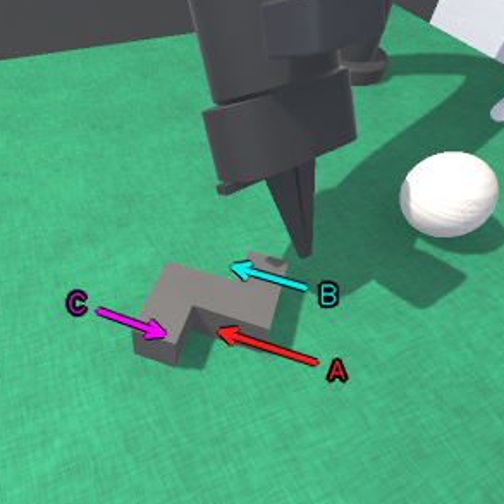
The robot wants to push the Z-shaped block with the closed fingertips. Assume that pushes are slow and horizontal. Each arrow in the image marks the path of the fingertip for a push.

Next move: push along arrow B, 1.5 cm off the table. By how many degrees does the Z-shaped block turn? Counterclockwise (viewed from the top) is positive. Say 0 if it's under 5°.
34

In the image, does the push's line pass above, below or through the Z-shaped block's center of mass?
Above it

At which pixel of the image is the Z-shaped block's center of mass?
(213, 306)

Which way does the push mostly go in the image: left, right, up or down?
left
